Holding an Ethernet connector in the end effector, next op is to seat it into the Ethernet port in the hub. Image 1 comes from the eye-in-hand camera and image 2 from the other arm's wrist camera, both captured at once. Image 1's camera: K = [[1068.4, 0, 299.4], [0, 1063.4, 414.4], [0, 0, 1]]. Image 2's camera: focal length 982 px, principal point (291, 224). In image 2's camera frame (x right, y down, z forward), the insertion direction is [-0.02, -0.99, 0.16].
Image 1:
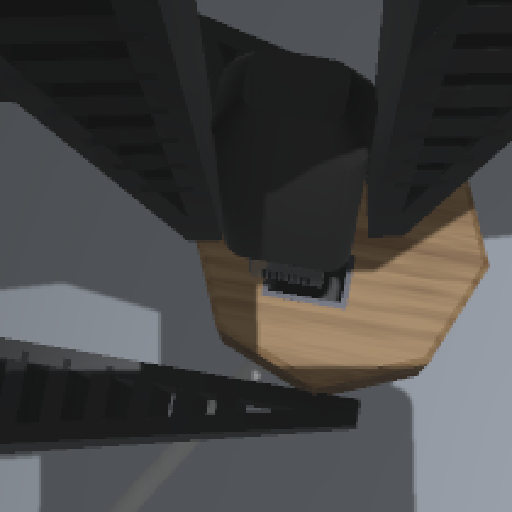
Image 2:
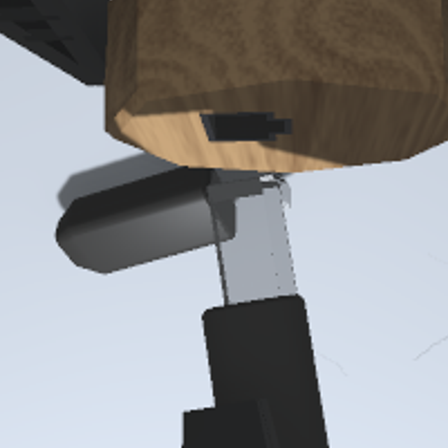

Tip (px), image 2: (236, 189)
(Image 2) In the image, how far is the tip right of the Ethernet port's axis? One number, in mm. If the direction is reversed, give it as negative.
-0.6
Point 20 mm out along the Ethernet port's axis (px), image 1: (309, 247)
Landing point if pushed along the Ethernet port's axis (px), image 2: (235, 121)
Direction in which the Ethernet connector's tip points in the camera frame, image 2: [-0.16, -0.97, 0.16]
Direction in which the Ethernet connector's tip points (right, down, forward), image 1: [-0.02, 0.21, 0.98]
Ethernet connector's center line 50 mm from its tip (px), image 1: (295, 107)
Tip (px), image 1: (289, 262)
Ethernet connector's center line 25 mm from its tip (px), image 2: (266, 387)
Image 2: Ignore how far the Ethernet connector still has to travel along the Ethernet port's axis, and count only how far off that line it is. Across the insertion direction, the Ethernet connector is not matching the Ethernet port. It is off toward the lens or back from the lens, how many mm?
Toward the lens, 3.1 mm.
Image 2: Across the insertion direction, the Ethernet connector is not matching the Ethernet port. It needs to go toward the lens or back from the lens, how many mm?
Back from the lens, 3.1 mm.
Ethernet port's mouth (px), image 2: (239, 127)
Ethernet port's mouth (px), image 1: (308, 275)
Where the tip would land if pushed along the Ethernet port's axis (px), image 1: (289, 274)
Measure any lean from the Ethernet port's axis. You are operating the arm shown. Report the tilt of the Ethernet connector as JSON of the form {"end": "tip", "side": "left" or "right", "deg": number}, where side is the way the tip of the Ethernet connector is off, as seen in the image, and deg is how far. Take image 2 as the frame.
{"end": "tip", "side": "left", "deg": 8}
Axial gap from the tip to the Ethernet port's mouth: 8.9 mm
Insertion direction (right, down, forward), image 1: [0.00, 0.08, 1.00]
